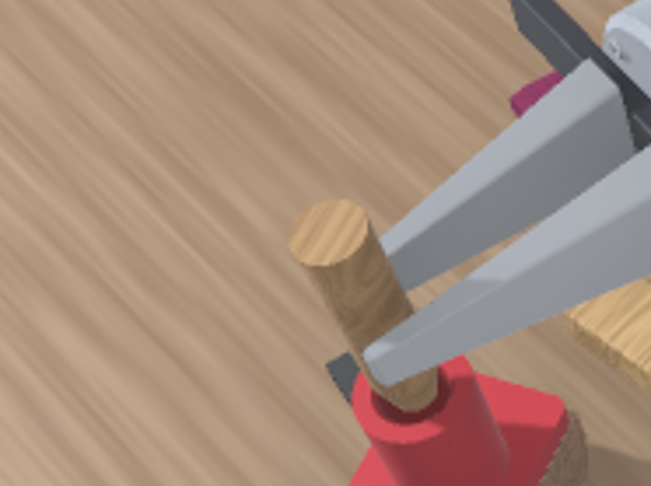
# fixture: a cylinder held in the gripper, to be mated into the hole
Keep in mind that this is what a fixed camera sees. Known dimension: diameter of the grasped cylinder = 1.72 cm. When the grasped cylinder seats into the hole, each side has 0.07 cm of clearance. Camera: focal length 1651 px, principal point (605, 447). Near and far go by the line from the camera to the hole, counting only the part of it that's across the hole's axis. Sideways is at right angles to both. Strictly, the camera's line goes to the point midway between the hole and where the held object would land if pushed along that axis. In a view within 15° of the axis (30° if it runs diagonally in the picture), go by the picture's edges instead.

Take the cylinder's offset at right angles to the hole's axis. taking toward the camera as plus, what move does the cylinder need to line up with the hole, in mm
-3.0 mm

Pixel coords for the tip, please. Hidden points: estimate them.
(415, 391)

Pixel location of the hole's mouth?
(412, 389)

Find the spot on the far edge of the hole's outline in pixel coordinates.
(398, 362)

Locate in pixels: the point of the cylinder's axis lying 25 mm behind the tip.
(383, 333)

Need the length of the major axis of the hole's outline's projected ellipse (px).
77

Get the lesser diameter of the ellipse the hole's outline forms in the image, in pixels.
61

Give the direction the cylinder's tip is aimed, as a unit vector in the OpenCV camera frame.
[0.19, 0.50, 0.85]

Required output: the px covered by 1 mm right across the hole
4.2

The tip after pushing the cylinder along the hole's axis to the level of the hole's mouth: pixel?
(418, 397)
